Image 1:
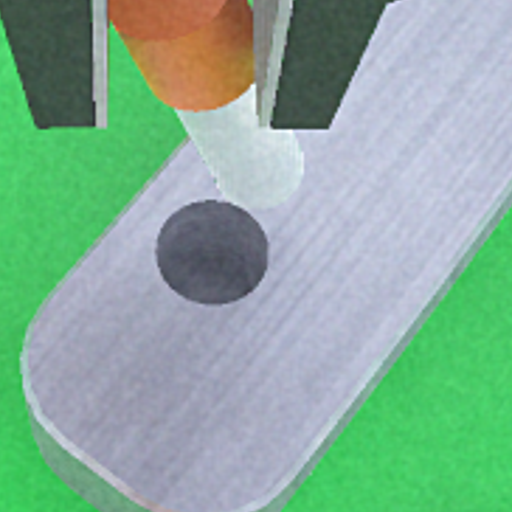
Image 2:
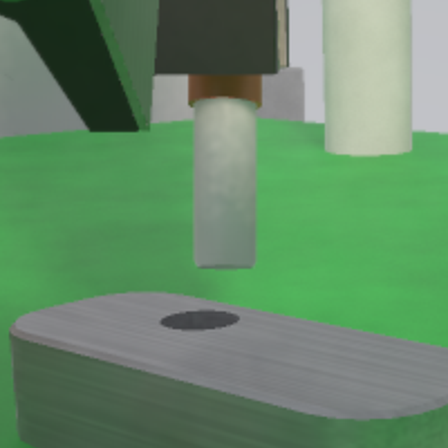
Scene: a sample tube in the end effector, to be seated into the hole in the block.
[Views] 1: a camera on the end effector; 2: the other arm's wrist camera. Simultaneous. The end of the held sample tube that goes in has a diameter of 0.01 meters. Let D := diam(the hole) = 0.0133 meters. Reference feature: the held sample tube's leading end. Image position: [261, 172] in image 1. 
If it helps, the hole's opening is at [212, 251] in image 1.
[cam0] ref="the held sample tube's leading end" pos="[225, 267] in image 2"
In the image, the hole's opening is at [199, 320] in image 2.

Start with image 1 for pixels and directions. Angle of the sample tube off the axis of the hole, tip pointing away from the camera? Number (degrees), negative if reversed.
3
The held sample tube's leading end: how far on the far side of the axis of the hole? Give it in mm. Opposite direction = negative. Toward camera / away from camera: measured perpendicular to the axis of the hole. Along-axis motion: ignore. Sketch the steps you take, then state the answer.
Image 1: tip at [261, 172], hole at [212, 251]
Image 2: tip at [225, 267], hole at [199, 320]
Let g be the gap along the axis, d the offset away from image 1's camera, and s the offset to the right in image 1
s ≈ 4.0 mm
In image 1 it looks 9.5 mm out along the axis: 0.4 g + 0.92 d - 0.03 s = 9.5
In image 2 it looks 8.3 mm out along the axis: 0.97 g - 0.08 d - 0.23 s = 8.3
Solving: g = 10.0 mm, d = 6.1 mm
Answer: 6.1
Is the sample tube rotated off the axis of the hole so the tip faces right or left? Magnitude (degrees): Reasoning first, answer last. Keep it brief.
Tip at [261, 172]
30 mm back along its center line: [194, 37]
If it were straight, that would be at [288, 31]
The difference has a component of 91.6 px left
At about 10.71 px/mm, that's 91.6 / 10.71 = 8.6 mm
Its top leans asin(8.6 / 30) = 17° that way, so its tip points right
Answer: Right, 17°
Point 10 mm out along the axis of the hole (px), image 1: [217, 216]
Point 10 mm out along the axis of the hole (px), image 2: [197, 261]
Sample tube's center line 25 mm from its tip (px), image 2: [225, 113]
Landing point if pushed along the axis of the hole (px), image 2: [228, 327]
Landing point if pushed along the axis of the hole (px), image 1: [254, 210]
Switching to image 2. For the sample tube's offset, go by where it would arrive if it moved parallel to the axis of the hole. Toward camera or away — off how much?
5.8 mm toward the camera.
